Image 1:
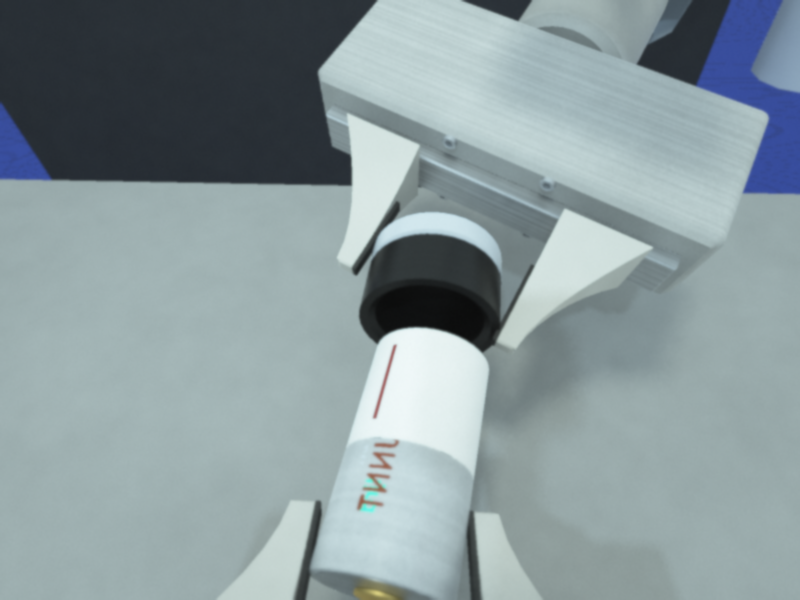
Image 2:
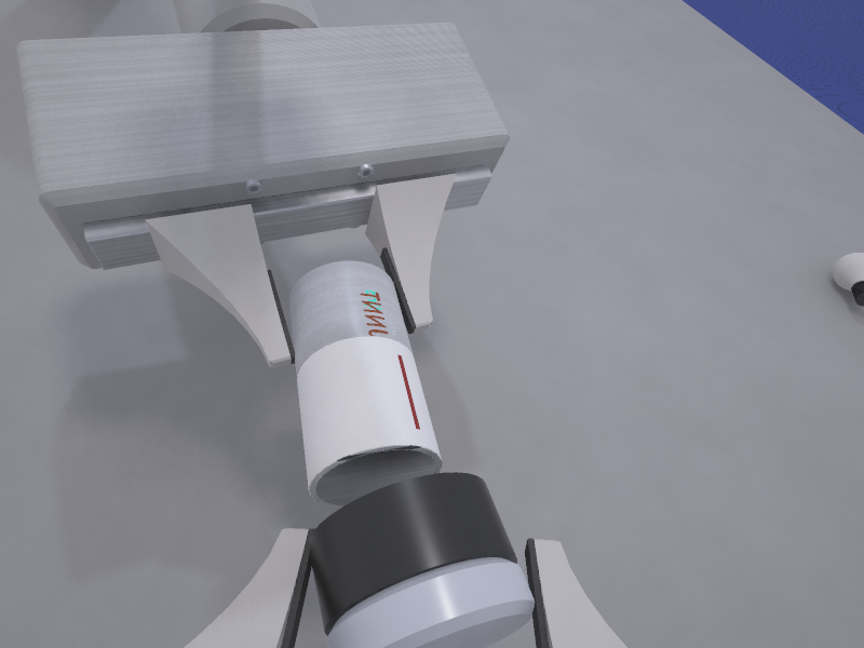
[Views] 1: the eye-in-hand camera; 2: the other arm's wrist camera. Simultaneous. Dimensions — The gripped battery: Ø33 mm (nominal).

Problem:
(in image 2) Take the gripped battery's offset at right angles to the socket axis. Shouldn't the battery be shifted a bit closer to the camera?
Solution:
Yes

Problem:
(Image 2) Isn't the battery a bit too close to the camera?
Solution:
No

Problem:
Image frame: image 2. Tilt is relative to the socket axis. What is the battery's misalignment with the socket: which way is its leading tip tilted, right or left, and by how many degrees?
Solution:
Left, 5 degrees

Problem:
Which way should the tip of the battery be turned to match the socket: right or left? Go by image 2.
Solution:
Right
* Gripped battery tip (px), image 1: [432, 361]
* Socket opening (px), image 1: [428, 325]
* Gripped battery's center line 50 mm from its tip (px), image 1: [391, 541]
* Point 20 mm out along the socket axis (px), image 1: [420, 383]
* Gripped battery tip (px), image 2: [377, 480]
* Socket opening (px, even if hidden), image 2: [401, 519]
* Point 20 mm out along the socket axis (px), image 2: [378, 444]
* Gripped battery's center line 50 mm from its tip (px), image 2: [348, 325]
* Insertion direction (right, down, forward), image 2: [0.32, 0.74, -0.59]
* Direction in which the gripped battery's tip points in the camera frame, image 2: [0.24, 0.76, -0.61]
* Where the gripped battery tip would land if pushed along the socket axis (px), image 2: [390, 525]
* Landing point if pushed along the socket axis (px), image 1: [435, 329]
